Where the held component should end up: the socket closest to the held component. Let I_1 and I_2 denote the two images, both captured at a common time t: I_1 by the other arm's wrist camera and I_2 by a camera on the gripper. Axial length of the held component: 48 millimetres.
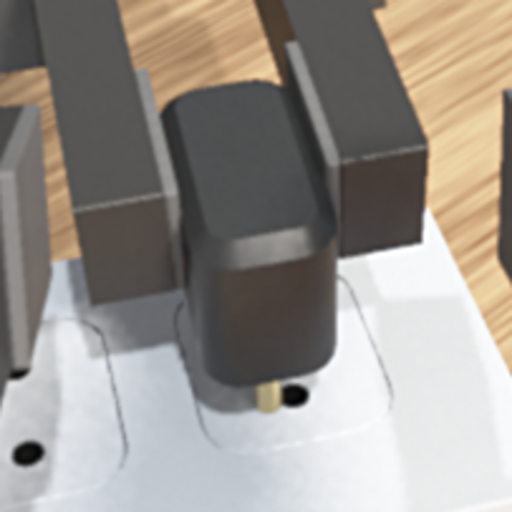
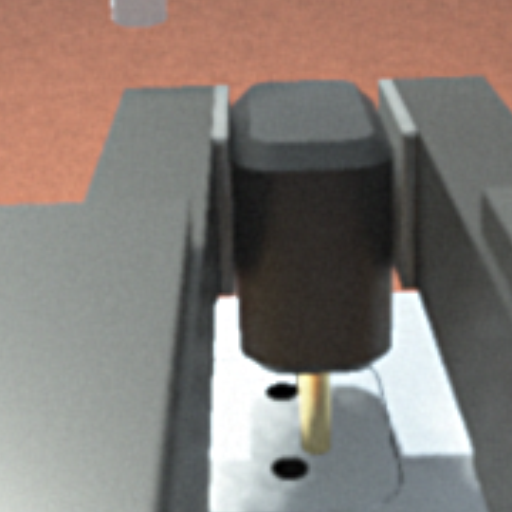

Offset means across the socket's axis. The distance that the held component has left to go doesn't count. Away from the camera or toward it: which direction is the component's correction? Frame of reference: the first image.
Away from the camera.
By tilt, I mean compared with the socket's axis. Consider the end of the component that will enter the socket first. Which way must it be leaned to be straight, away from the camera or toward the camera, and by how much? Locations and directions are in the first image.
Toward the camera, 6°
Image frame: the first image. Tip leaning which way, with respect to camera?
Away from the camera.
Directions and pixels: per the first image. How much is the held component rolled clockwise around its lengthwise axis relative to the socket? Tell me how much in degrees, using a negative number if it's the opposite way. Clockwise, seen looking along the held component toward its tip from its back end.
+1
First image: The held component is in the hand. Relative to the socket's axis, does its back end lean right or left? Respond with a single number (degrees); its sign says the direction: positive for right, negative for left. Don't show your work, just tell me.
+1
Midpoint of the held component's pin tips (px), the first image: (256, 359)
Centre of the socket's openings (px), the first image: (279, 354)
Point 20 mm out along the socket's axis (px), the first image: (272, 268)
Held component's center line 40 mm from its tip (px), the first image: (246, 192)
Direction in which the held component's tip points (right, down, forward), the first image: [0.06, 0.67, 0.74]
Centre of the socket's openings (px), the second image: (285, 427)
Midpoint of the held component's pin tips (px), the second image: (312, 415)
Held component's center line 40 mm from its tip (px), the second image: (307, 161)
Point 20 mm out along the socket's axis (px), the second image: (284, 312)
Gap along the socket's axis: 1.3 mm
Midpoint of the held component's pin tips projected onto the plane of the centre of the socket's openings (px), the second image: (312, 422)
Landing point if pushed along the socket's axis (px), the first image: (257, 364)
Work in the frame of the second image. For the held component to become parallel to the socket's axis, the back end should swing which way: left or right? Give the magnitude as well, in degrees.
Right, 1°
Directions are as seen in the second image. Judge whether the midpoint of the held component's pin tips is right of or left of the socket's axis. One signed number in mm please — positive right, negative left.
+4.0
